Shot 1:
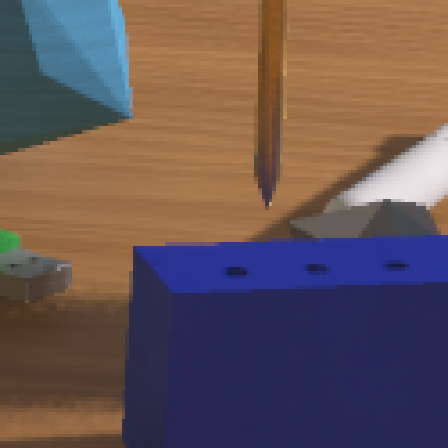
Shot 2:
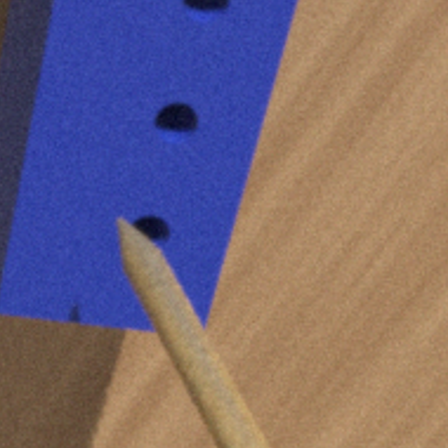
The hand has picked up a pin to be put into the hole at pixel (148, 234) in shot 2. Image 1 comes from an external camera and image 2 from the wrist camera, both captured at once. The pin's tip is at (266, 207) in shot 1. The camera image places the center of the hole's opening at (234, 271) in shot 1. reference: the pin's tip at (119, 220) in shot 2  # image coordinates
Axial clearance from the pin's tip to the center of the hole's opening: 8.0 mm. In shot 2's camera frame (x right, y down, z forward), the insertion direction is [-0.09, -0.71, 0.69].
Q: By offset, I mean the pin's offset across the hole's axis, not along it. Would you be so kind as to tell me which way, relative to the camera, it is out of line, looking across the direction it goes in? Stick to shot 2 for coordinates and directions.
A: Toward the camera

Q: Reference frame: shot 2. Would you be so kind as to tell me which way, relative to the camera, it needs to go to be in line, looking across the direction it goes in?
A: Away from the camera

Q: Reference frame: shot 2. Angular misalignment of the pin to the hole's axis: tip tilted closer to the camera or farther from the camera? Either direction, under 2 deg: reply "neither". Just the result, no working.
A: Closer

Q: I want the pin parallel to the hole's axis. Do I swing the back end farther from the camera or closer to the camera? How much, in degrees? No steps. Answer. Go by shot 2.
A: Closer, 13 deg

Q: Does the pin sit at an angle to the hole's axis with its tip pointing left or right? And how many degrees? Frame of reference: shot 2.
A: Left, 13 deg

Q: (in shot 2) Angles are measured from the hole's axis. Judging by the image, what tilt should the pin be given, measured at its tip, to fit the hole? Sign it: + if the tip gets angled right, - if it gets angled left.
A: 13°
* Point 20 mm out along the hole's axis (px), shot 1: (243, 137)
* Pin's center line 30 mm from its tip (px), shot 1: (273, 31)
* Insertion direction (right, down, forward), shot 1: [-0.10, 0.97, 0.22]
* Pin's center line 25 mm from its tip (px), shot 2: (220, 406)
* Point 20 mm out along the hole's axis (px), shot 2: (172, 350)
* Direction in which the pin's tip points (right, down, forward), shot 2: [-0.35, -0.79, 0.51]
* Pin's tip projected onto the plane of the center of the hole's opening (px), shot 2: (111, 176)
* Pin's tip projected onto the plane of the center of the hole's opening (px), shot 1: (263, 259)
